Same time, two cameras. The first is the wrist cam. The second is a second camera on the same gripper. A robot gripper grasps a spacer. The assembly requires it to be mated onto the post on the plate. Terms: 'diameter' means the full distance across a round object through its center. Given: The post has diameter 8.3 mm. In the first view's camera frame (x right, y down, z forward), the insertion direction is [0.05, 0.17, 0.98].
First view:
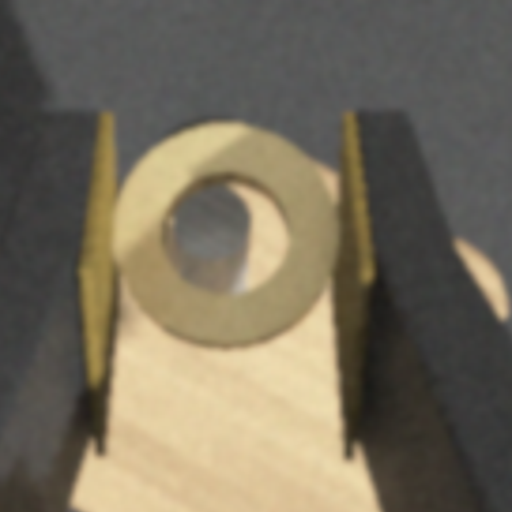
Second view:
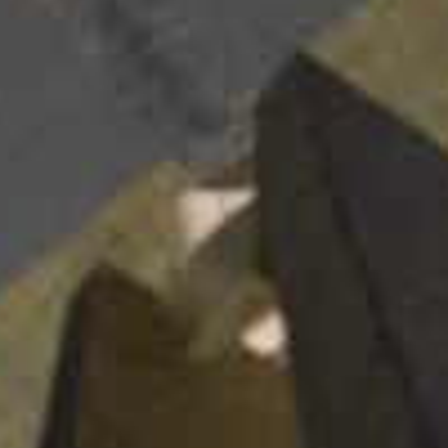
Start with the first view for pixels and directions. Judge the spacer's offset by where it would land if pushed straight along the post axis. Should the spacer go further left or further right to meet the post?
left

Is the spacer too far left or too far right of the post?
right

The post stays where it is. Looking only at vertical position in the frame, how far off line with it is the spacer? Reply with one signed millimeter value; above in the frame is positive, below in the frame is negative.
-4.1 mm

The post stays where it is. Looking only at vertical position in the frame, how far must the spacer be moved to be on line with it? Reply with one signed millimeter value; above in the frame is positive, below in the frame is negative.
+4.1 mm

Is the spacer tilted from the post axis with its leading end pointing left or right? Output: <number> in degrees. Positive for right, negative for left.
+1

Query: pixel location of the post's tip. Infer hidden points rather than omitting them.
(212, 221)

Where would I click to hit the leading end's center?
(226, 243)

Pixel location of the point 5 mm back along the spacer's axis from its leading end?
(225, 232)

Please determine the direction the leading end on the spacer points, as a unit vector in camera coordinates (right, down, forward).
[0.07, 0.20, 0.98]

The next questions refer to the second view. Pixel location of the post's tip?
(222, 146)

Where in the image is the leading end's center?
(246, 236)

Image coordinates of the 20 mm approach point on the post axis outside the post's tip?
(361, 322)

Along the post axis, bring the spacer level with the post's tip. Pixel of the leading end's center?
(188, 161)

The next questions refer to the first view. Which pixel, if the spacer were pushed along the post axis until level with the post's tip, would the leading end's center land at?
(226, 259)
